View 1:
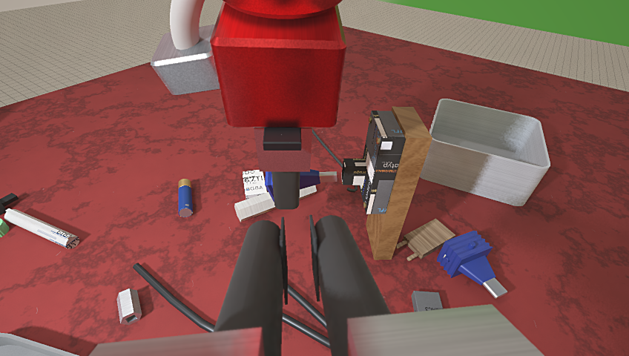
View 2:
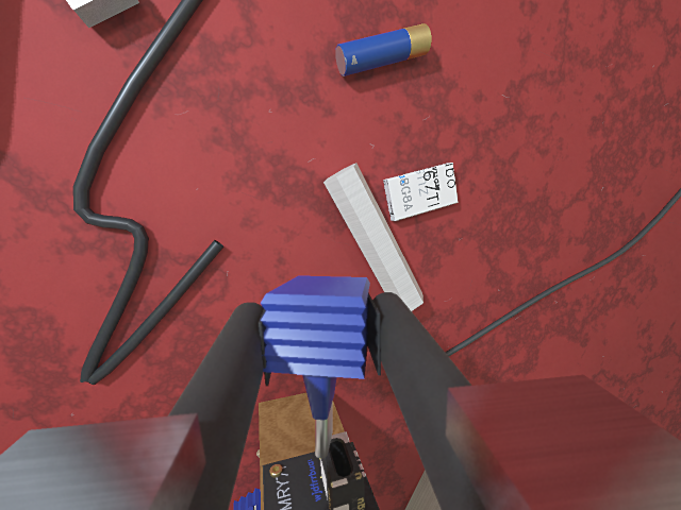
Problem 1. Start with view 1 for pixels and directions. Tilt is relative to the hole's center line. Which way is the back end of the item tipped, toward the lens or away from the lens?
Away from the lens
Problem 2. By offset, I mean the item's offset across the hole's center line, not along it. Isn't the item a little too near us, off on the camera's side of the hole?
Yes
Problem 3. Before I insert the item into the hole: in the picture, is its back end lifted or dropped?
Dropped
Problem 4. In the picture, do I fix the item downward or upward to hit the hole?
Fix it upward in the picture.
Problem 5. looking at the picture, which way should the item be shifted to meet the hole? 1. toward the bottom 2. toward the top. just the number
2
